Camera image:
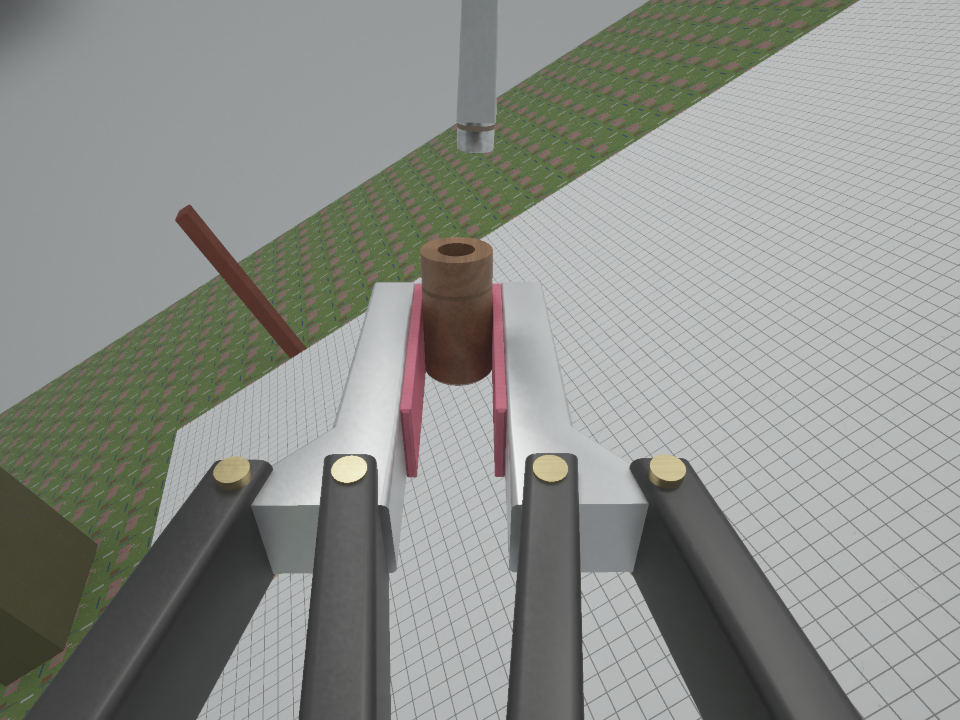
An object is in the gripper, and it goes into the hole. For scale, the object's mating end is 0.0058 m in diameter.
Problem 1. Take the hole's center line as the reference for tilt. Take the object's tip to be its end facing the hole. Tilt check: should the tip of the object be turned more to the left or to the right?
right
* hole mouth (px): (456, 249)
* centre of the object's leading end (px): (475, 148)
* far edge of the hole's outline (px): (456, 243)
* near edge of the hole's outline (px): (456, 256)
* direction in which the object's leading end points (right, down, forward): [-0.04, 0.86, 0.50]
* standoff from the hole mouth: 17 mm
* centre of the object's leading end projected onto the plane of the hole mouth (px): (475, 250)
